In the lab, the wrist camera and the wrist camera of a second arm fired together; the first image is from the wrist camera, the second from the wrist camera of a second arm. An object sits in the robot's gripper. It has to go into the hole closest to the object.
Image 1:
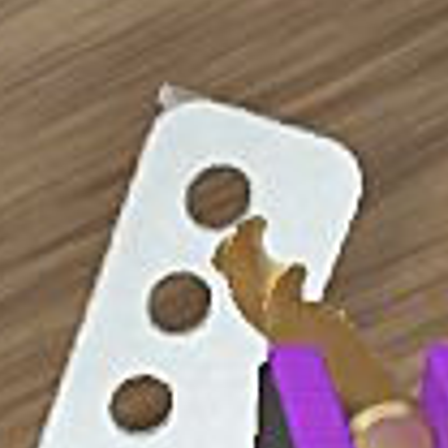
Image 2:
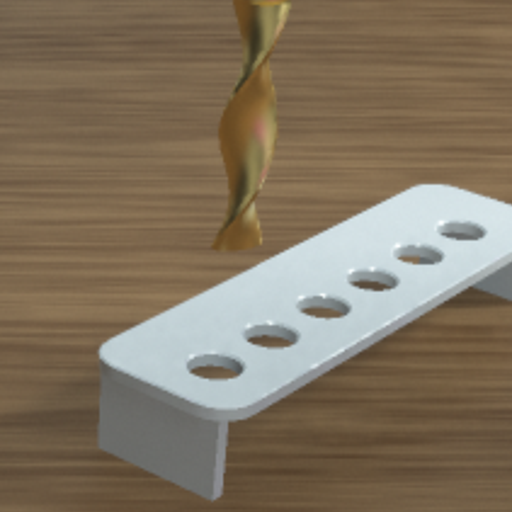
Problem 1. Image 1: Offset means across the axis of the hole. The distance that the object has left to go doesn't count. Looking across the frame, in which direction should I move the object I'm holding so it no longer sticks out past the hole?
To the right.
